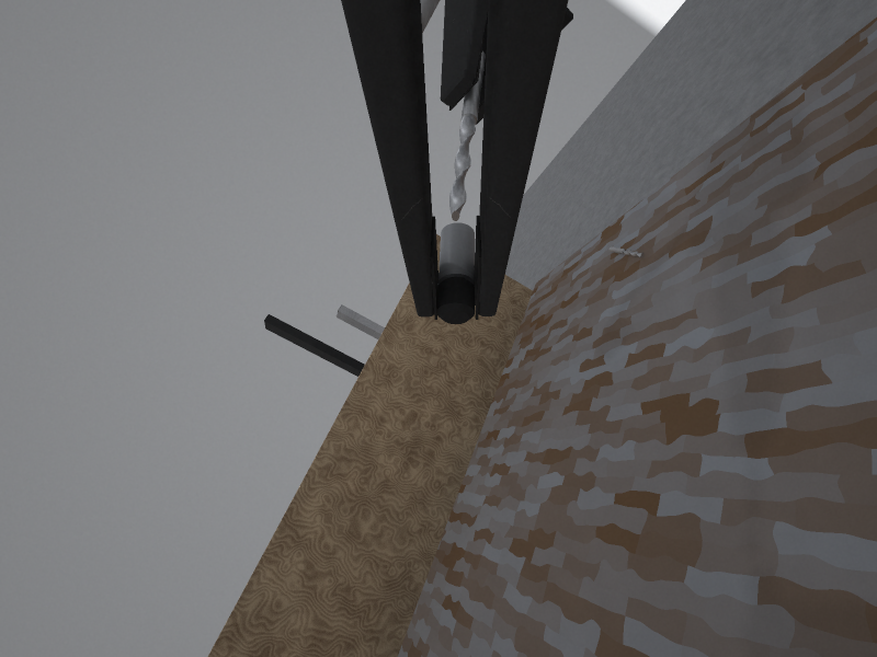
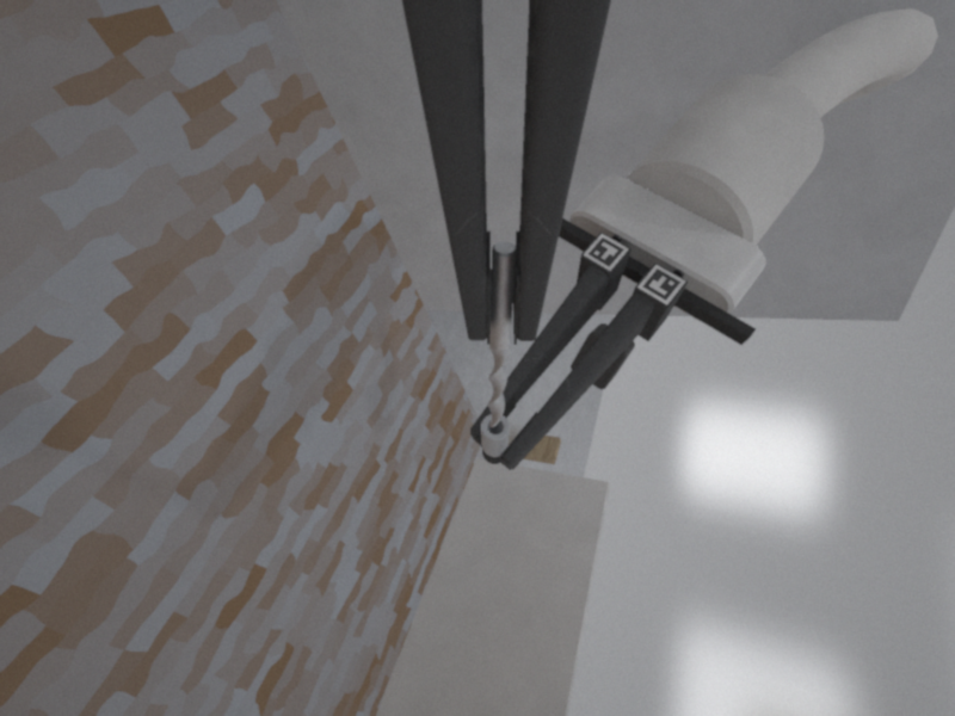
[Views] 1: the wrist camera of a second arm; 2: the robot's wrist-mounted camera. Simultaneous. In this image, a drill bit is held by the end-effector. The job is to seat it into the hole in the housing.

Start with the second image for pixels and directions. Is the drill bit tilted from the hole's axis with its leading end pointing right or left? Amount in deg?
left, 1°
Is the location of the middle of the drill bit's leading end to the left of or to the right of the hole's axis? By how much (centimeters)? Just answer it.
left, 0.01 cm
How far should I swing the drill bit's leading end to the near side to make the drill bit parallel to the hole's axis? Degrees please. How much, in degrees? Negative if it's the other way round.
-10
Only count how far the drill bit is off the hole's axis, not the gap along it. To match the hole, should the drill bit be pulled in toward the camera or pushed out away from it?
Pushed out
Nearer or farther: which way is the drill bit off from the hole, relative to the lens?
Nearer
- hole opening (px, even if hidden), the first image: (457, 233)
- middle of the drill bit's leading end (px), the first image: (455, 216)
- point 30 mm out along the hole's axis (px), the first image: (459, 172)
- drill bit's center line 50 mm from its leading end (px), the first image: (470, 109)
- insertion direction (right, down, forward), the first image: [-0.04, 0.88, -0.48]
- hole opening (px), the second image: (495, 426)
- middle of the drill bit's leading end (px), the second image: (495, 421)
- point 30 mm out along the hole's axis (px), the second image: (495, 393)
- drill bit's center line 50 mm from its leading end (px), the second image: (500, 330)
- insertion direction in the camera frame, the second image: [0.03, 0.51, 0.86]
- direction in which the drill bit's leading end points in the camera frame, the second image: [0.00, 0.65, 0.76]
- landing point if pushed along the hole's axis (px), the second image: (495, 430)
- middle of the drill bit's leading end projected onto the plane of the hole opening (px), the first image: (455, 236)
